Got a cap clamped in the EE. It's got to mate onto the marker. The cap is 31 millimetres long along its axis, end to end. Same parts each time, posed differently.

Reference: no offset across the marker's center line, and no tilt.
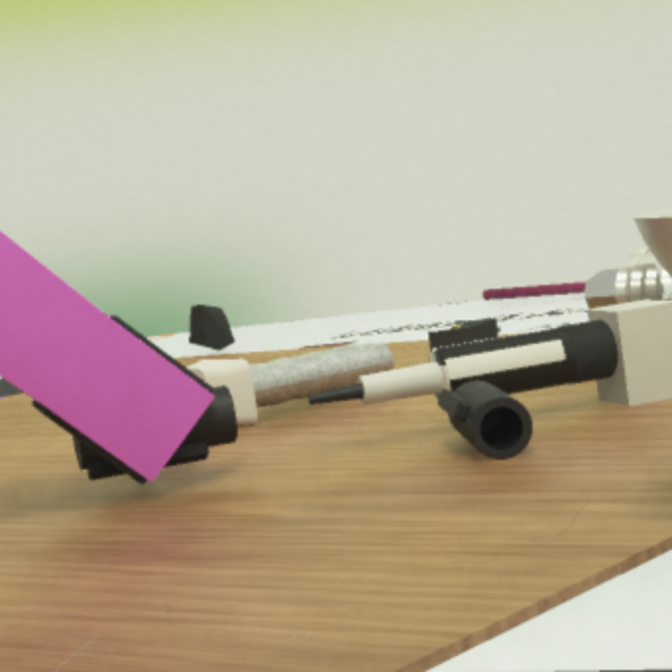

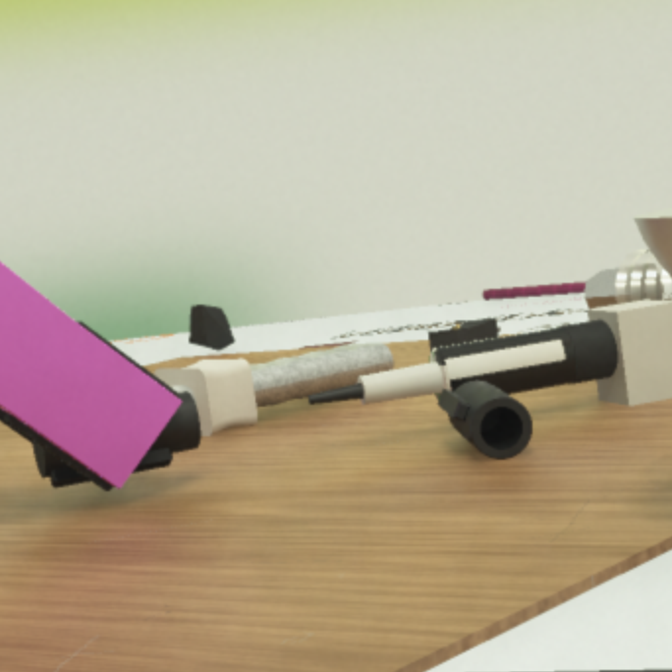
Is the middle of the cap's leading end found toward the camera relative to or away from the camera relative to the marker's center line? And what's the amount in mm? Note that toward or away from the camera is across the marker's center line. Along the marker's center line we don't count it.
away, 0.3 mm
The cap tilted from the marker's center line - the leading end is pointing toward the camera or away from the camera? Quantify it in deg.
away, 5°
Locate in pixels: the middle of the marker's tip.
(309, 400)
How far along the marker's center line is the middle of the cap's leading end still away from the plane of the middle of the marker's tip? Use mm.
24.1 mm

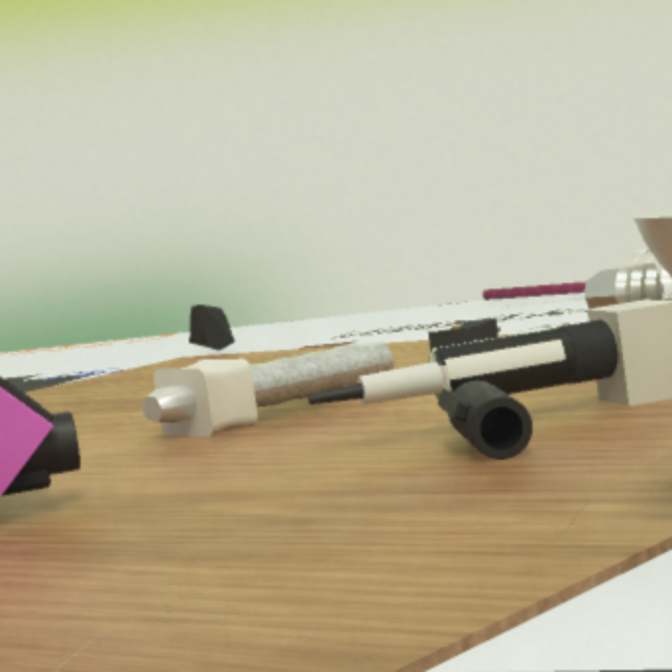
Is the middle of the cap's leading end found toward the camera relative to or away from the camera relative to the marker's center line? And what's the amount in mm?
away, 1.7 mm
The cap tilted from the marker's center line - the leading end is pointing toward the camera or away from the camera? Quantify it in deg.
toward, 1°
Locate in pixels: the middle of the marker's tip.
(309, 400)
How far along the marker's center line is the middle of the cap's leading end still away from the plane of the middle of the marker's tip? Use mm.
47.2 mm

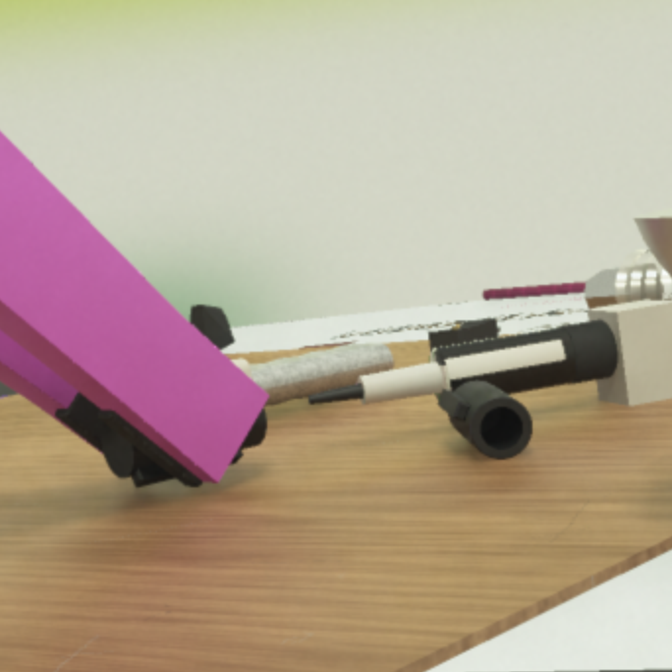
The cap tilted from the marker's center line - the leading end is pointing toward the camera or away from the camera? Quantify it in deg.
away, 22°
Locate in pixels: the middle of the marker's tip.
(309, 400)
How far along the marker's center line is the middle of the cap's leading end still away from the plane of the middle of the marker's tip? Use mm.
12.4 mm

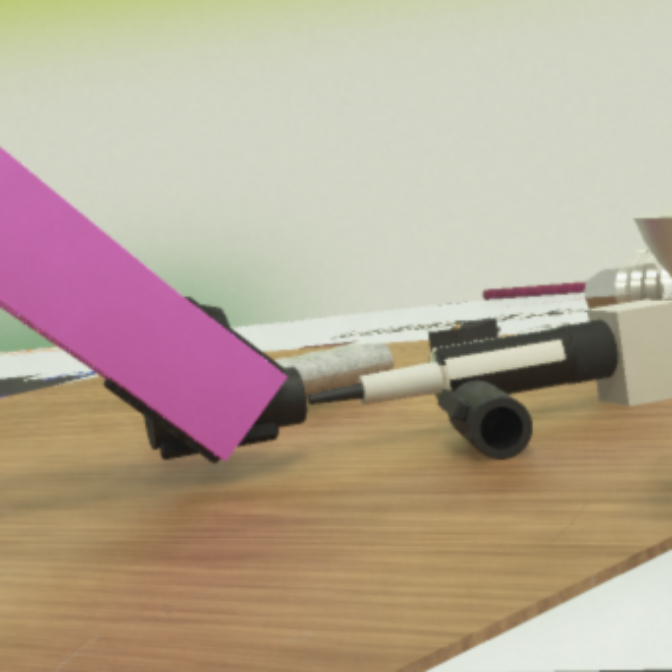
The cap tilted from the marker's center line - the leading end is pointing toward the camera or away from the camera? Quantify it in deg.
0°
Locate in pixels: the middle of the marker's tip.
(309, 400)
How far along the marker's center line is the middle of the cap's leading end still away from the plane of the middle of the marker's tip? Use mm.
1.9 mm

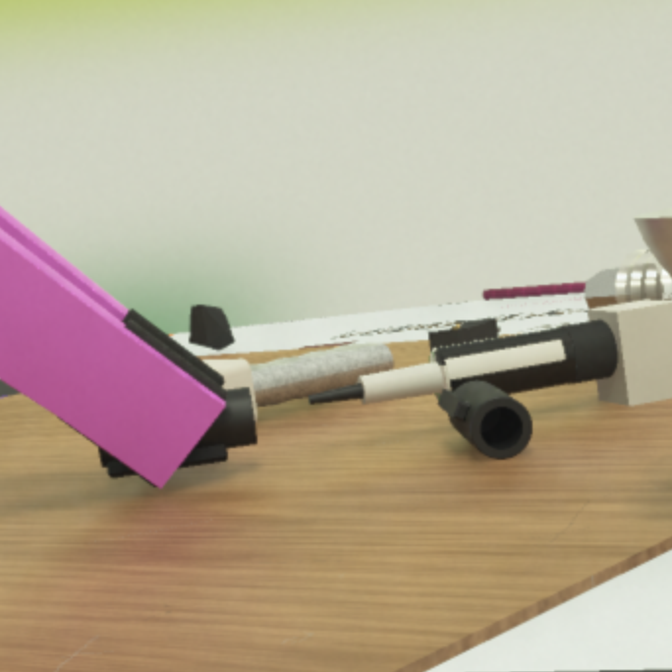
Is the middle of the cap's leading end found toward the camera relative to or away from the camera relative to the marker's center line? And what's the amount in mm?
toward, 1.3 mm
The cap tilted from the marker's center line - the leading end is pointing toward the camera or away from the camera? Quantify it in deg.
toward, 10°
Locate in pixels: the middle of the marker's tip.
(309, 400)
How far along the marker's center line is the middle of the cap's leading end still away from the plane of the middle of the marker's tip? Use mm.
12.1 mm

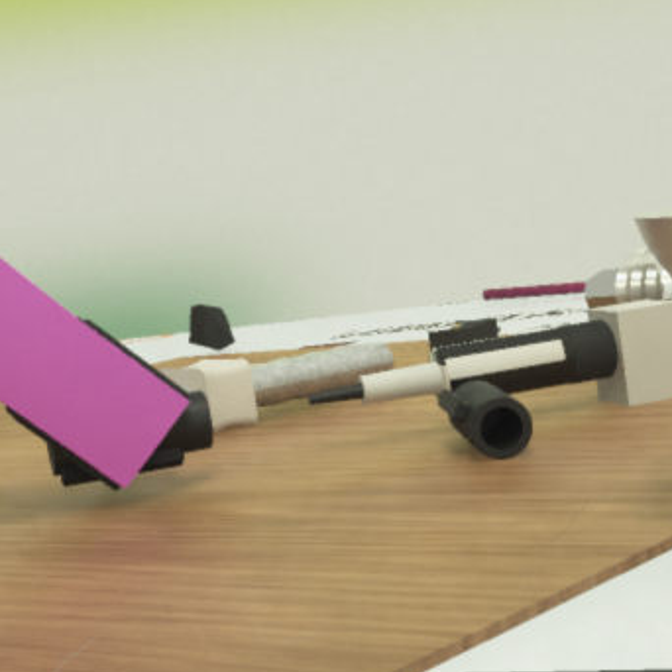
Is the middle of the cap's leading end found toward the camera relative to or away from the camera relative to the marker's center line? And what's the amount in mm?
toward, 3.1 mm
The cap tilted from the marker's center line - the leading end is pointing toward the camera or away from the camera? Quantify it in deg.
0°
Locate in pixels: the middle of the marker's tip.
(309, 400)
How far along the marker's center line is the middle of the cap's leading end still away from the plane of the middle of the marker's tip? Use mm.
21.9 mm
